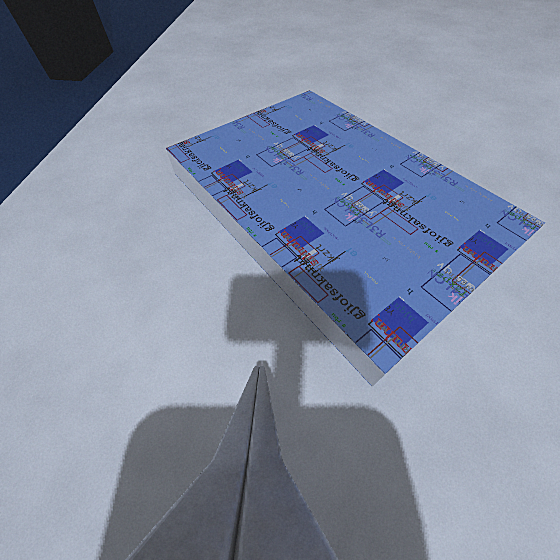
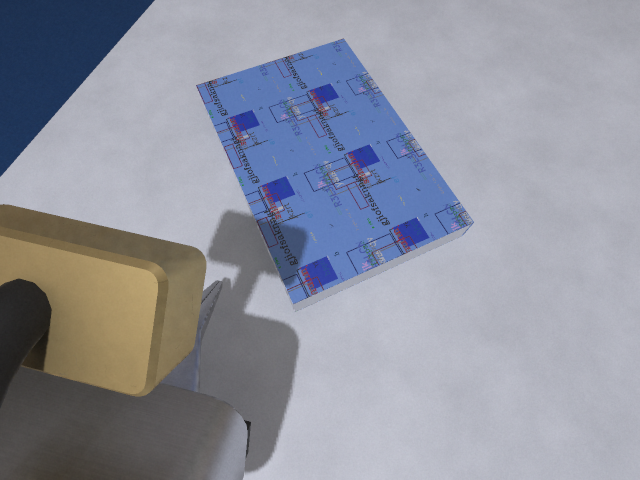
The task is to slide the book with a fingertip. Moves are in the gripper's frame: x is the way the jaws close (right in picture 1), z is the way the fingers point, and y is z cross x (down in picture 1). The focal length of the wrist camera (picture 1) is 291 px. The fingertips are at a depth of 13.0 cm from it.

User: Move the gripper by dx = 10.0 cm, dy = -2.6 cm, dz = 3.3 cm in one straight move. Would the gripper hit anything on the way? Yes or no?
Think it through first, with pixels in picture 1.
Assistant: Path of the gripper's tip: (259, 369) to (453, 288)
Height above the table: 1.1 cm to 1.1 cm
After 3.7 cm, a finger hits the book at (337, 335).
Answer: Yes
